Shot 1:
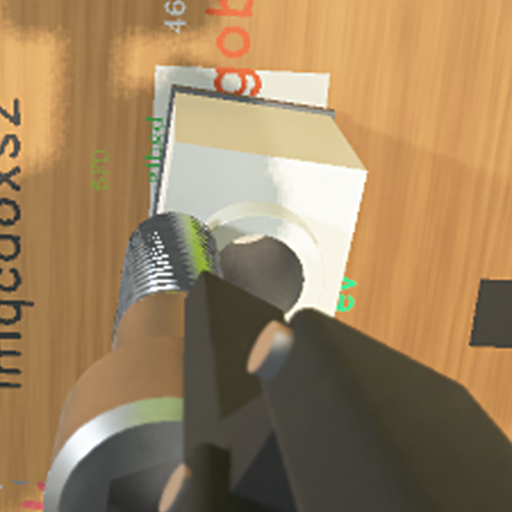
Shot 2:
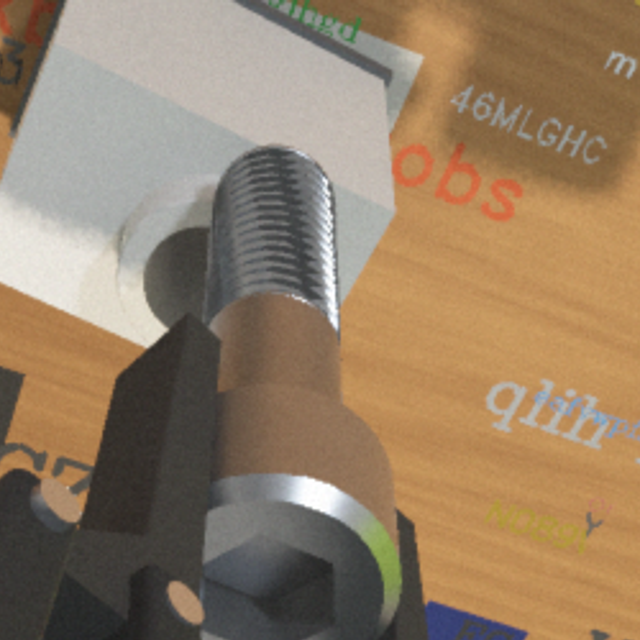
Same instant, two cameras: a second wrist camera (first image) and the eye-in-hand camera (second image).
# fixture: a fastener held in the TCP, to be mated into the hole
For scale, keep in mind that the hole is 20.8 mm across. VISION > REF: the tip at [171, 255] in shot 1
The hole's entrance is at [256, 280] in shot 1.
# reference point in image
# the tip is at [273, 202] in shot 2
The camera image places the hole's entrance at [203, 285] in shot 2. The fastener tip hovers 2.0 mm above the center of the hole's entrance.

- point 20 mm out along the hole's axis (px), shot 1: [263, 316]
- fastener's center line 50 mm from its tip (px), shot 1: [171, 350]
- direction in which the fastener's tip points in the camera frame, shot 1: [0.00, -0.36, 0.93]
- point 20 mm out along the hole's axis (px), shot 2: [197, 344]
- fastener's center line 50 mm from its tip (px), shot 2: [270, 365]
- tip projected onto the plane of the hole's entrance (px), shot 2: [274, 197]
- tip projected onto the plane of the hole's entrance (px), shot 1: [171, 251]
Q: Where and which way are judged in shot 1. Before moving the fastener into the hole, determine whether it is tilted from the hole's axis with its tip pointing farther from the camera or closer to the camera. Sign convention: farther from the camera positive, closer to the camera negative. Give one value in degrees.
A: 1
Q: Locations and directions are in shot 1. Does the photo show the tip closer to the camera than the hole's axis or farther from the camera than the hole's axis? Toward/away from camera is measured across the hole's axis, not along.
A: closer
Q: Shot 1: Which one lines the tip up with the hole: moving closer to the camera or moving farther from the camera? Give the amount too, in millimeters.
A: farther, 8.2 mm
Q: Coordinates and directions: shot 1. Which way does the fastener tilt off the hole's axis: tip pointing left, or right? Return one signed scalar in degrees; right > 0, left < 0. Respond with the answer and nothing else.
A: -1
